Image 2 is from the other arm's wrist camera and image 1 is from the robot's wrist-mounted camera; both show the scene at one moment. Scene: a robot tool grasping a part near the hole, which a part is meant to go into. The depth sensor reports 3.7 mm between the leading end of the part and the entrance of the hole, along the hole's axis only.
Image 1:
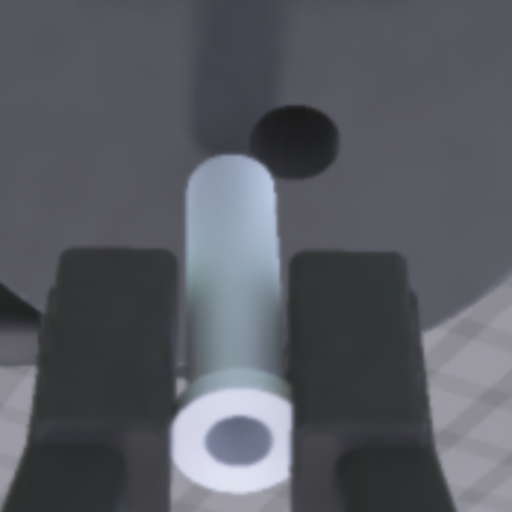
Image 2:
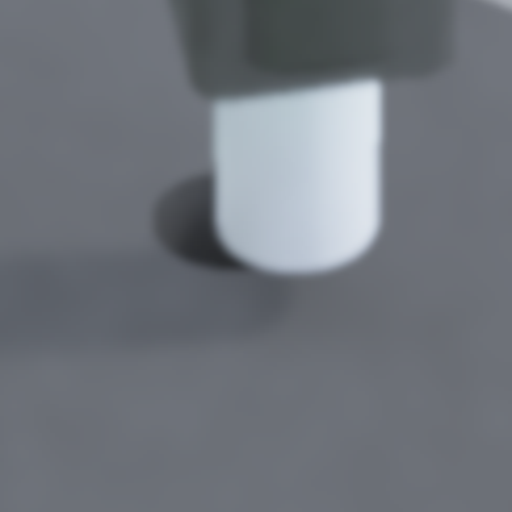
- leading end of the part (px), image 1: [230, 191]
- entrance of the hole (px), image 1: [295, 143]
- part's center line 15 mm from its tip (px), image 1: [234, 307]
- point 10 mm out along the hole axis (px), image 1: [297, 219]
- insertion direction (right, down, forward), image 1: [0.00, -0.65, 0.76]
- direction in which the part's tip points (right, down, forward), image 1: [-0.03, -0.62, 0.78]
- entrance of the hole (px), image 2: [229, 219]
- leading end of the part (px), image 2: [296, 221]
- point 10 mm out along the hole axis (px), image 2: [233, 39]
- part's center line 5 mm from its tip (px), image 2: [296, 128]
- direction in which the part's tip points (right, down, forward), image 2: [0.05, 0.73, 0.68]
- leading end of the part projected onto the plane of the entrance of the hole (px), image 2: [293, 286]
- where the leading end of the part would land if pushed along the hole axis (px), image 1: [231, 163]
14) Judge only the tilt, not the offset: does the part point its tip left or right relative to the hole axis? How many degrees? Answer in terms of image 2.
2 degrees right
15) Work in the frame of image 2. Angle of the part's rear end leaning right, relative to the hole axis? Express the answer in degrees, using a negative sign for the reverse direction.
-2
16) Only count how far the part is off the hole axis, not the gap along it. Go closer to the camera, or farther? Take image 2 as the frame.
Farther.
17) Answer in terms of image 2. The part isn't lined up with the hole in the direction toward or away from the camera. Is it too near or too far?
Too near
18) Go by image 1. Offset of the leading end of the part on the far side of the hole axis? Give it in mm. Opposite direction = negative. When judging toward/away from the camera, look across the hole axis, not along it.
+1.9
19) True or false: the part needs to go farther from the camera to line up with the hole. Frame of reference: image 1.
False
